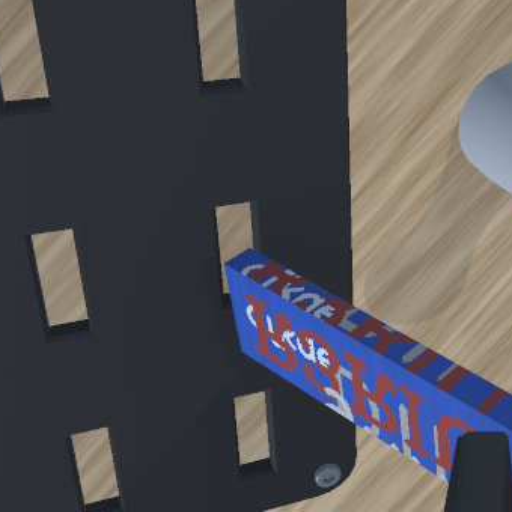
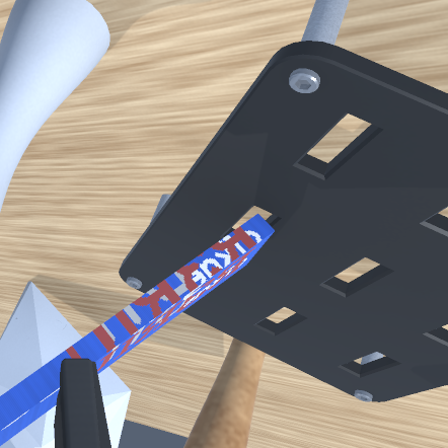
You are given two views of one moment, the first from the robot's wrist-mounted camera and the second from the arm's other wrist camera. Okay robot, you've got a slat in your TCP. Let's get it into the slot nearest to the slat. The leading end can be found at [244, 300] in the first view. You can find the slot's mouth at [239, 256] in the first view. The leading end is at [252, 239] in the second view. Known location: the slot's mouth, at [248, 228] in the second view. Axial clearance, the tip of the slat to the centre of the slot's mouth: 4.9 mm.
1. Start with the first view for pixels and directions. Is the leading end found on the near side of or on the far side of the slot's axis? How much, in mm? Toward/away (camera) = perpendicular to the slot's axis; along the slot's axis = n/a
Far side, 5 mm

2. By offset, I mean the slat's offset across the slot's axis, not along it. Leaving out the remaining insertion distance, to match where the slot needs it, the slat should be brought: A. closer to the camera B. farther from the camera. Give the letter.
A

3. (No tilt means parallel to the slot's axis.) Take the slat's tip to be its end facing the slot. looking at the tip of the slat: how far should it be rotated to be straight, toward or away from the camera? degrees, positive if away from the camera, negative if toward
+5°

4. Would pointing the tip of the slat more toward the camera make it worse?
Yes

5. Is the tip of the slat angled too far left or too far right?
Too far left

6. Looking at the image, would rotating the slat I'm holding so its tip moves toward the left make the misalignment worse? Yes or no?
Yes

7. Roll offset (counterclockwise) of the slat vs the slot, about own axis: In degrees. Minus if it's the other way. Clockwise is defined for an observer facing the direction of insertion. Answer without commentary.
5

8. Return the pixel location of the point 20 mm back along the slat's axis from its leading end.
[338, 356]

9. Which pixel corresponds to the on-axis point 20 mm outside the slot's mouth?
[265, 334]

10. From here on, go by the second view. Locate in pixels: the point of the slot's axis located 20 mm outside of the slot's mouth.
[220, 308]

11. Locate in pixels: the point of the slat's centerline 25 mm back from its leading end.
[163, 304]

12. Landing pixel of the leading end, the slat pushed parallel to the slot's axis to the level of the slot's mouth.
[259, 220]

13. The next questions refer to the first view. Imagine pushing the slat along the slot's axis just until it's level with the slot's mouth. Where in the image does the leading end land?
[239, 281]

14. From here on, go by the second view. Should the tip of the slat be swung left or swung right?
It should be swung left.
